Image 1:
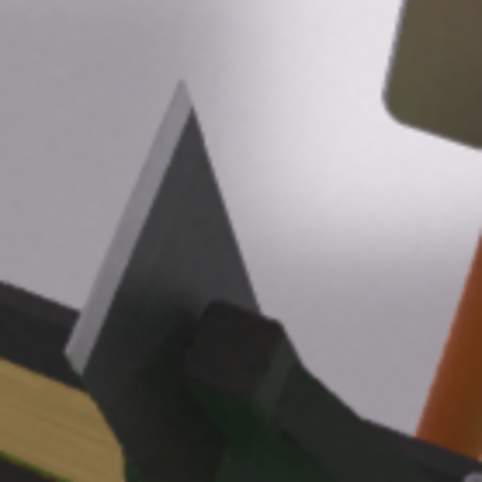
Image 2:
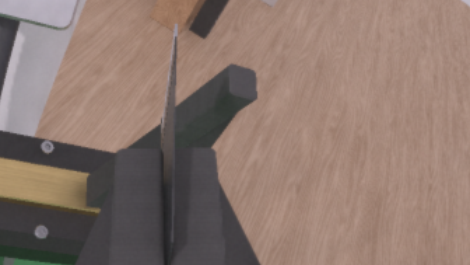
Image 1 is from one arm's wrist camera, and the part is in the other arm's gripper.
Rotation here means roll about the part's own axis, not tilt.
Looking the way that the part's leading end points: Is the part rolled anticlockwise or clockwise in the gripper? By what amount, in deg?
6 deg clockwise
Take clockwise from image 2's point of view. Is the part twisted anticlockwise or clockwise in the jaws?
clockwise
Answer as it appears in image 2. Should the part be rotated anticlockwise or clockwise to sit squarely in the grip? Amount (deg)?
6 deg anticlockwise
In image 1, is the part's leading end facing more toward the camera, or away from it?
toward
